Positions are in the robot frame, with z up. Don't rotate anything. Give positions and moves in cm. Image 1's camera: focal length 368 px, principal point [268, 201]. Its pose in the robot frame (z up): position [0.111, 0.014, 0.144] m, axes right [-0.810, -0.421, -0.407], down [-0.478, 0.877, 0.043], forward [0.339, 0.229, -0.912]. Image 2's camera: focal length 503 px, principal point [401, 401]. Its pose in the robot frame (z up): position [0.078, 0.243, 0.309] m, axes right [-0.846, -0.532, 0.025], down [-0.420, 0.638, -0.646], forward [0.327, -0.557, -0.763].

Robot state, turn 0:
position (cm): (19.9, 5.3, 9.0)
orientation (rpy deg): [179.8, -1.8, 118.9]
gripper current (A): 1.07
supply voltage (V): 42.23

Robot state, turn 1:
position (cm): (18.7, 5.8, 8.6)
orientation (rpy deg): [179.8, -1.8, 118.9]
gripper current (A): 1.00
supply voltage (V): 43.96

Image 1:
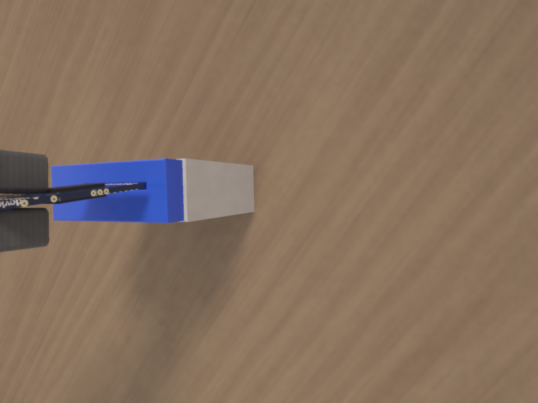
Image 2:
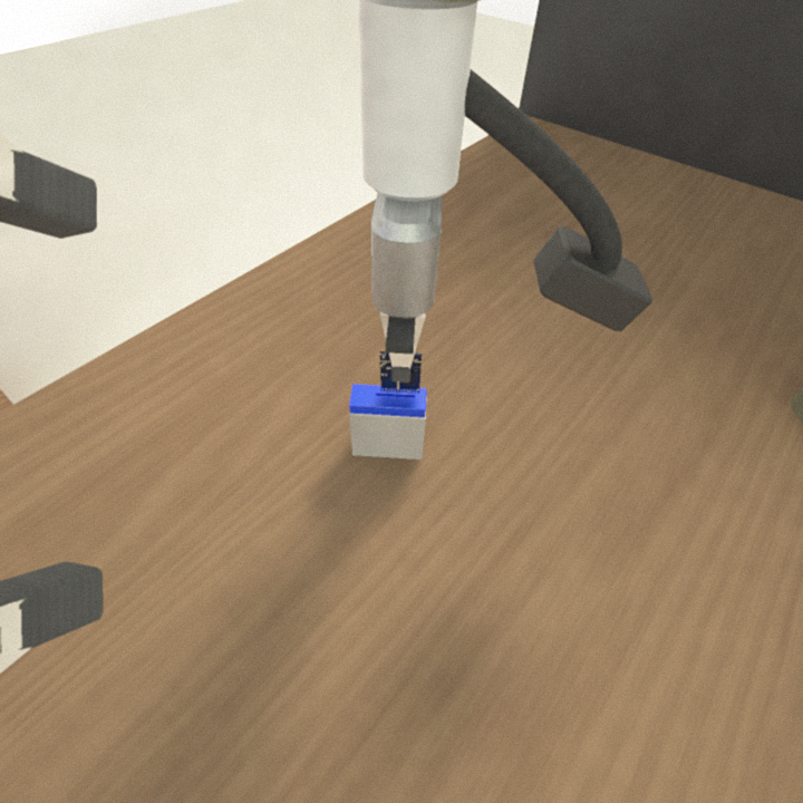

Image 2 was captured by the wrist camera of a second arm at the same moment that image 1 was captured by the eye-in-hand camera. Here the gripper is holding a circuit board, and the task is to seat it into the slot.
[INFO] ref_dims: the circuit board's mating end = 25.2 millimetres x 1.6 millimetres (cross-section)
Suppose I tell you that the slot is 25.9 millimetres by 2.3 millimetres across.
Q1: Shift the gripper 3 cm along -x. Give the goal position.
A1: (15.7, 5.8, 8.6)
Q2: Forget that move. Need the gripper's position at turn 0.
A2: (19.9, 5.3, 9.0)
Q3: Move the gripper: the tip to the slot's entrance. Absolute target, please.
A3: (19.0, 6.0, 8.2)
